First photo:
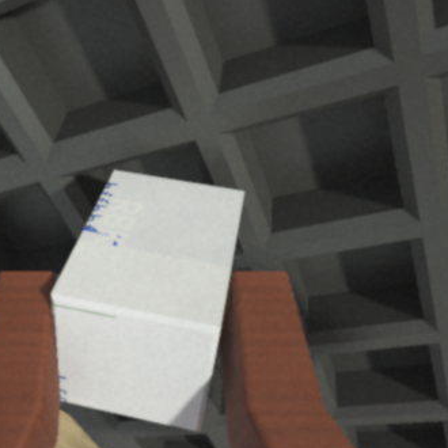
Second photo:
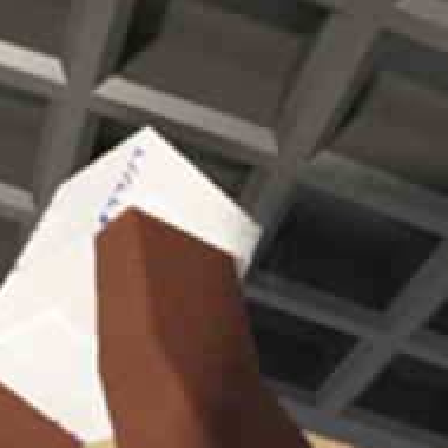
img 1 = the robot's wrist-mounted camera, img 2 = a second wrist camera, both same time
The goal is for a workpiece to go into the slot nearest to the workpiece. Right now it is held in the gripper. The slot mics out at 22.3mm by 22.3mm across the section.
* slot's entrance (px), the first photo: (152, 216)
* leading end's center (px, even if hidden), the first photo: (173, 231)
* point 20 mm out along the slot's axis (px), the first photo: (132, 300)
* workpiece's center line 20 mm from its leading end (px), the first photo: (148, 310)
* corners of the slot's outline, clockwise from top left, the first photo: (70, 183), (188, 152), (231, 248), (123, 268)
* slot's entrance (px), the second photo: (157, 197)
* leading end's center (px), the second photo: (159, 203)
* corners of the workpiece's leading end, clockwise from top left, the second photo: (67, 185), (150, 128), (257, 225), (166, 268)
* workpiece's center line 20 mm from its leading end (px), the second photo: (105, 313)
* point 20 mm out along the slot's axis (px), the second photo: (124, 307)
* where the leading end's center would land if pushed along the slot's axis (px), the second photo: (166, 178)
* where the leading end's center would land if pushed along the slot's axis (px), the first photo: (177, 212)
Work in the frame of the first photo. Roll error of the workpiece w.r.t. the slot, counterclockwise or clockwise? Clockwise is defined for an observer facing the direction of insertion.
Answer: clockwise
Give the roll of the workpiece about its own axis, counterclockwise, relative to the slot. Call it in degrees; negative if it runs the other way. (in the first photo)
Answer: -25.5
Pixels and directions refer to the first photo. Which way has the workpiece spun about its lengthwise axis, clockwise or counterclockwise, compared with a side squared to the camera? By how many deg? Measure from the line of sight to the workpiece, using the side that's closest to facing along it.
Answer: 9.2° counterclockwise
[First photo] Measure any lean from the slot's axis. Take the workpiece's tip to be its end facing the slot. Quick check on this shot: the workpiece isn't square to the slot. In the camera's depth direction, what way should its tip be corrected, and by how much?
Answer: Toward the camera, 6.4°
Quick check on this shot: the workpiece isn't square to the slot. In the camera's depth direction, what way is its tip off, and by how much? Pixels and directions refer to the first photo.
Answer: Away from the camera, 6.4°
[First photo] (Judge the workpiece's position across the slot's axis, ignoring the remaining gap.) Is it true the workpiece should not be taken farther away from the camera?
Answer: No
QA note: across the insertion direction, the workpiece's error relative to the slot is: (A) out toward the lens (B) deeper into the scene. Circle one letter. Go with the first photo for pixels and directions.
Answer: A
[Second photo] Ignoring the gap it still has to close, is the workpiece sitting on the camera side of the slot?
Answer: Yes
